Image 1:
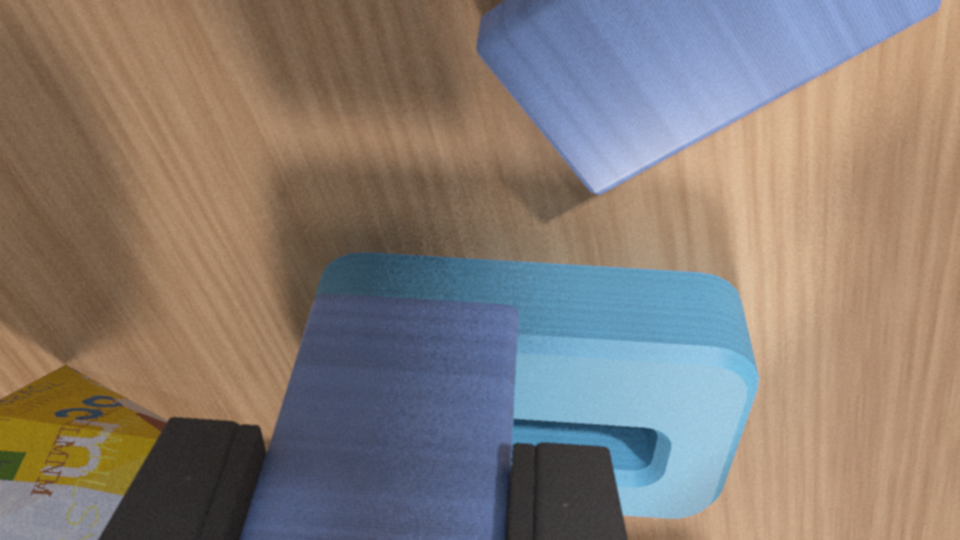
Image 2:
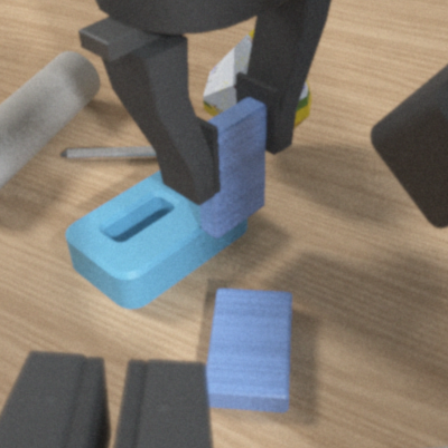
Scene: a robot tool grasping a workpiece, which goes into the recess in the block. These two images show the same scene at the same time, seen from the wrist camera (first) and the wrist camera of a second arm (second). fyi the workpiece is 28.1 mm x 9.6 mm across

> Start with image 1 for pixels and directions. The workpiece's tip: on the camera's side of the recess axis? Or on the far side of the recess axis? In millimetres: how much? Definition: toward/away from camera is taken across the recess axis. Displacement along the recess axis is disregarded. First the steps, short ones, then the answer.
Image 1: tip at [417, 320], recess at [561, 453]
Image 2: tip at [233, 217], recess at [139, 215]
Let g be the gap along the axis, d the offset away from image 1's camera, and s the offset to the right in image 1
s ≈ -23.1 mm
In image 1 it looks -17.7 mm out along the axis: 0.8 g + 0.6 d + 0.06 s = -17.7
In image 2 it looks 36.3 mm across the axis (right is positive): -0.56 d - 0.83 s = 36.3
Solving: g = 2.5 mm, d = -30.6 mm
Answer: 30.6 mm to the camera's side

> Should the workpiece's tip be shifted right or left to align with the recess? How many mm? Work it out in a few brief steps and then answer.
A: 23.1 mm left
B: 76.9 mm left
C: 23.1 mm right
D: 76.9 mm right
Tip at [417, 320], recess at [561, 453]
Gap along the axis ≈ 2.5 mm
Pushed straight in, it lands at [419, 307]
Its miss has a component of 152.0 px left
Scale that way ≈ 6.57 px/mm
Offset = 152.0 / 6.57 = 23.1 mm
Answer: C

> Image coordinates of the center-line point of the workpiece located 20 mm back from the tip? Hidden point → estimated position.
[397, 435]

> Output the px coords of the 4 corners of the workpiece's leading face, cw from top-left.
[319, 292], [513, 305], [511, 346], [325, 334]

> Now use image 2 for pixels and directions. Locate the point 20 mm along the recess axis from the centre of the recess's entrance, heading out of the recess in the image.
[133, 176]

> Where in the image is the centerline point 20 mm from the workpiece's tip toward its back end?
[232, 177]

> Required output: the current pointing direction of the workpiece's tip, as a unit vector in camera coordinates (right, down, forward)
[0.06, 0.74, 0.67]

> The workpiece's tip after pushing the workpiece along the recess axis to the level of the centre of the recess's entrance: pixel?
[233, 222]
